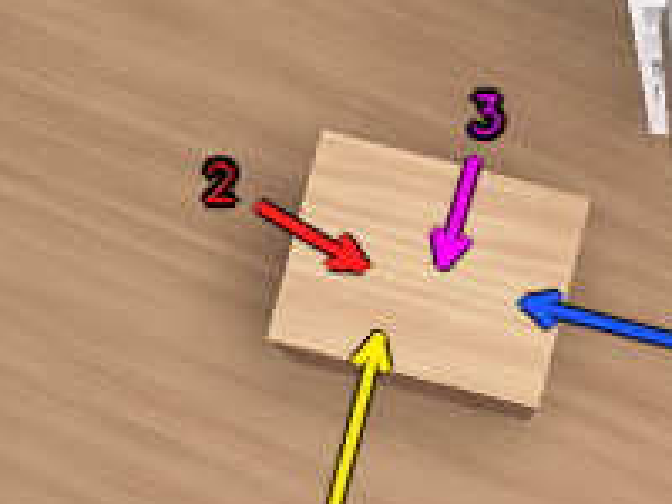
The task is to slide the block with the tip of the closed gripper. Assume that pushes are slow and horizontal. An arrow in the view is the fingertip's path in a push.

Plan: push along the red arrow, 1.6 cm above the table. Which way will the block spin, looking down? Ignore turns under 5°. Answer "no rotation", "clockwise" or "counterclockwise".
no rotation
